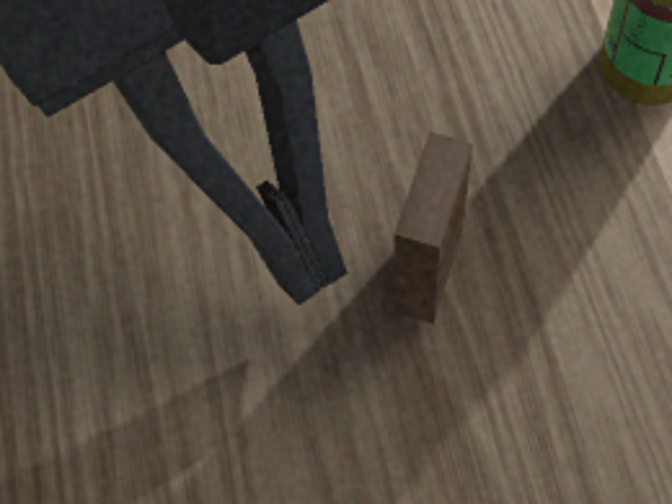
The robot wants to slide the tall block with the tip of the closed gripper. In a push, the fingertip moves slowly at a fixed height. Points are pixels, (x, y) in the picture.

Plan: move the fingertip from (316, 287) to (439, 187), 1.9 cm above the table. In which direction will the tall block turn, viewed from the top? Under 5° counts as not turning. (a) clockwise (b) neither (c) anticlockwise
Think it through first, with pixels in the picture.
In the picture, it goes mostly right.
The center of mass is at (431, 231). Projected to the push's height, it's at (430, 248).
The push's line passes above the center of mass.
Pushing right, above the center of mass, turns it clockwise.
Answer: a
